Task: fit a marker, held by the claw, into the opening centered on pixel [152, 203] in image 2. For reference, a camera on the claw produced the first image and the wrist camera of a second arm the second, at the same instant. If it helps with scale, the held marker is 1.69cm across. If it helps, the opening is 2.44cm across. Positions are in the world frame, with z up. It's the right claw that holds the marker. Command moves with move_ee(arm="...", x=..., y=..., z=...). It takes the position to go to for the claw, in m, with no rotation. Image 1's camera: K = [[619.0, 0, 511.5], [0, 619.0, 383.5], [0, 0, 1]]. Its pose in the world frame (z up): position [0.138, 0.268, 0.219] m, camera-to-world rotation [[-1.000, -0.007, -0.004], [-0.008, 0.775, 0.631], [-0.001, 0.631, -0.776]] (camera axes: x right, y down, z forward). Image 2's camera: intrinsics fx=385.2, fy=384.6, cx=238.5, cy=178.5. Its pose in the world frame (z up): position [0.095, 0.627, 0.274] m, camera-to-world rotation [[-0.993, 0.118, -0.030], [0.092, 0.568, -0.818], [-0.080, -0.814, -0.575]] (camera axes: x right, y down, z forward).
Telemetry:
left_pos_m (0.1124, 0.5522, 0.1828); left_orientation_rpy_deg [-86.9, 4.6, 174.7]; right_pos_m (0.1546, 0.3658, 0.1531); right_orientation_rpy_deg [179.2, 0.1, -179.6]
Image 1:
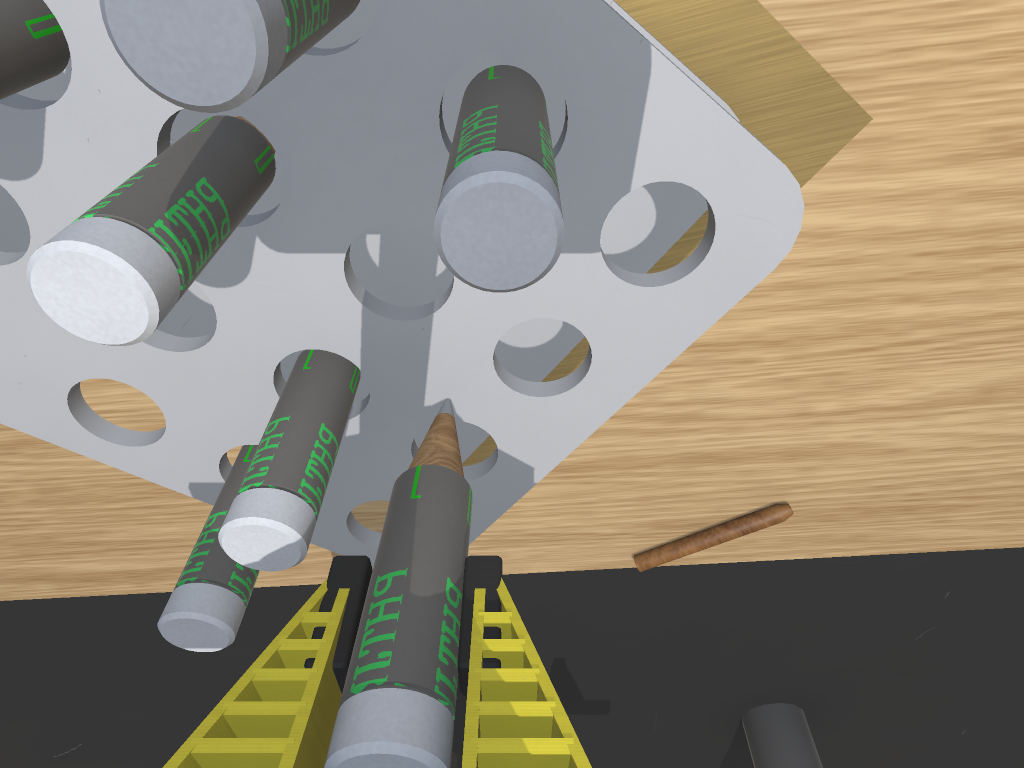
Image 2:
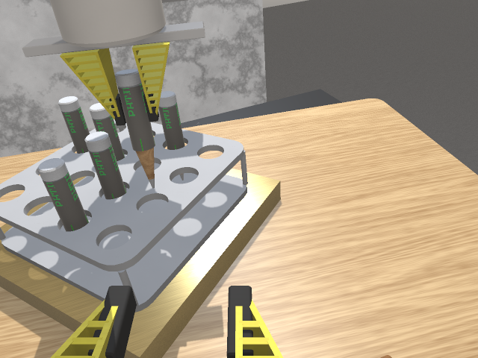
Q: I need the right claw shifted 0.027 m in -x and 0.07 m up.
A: move_ee(arm="right", x=0.1276, y=0.3658, z=0.2231)
